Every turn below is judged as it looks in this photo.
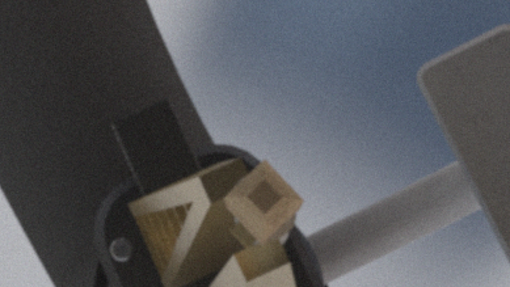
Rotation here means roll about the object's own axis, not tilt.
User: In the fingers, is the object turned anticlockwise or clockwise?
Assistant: anticlockwise

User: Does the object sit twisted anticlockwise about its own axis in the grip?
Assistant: yes
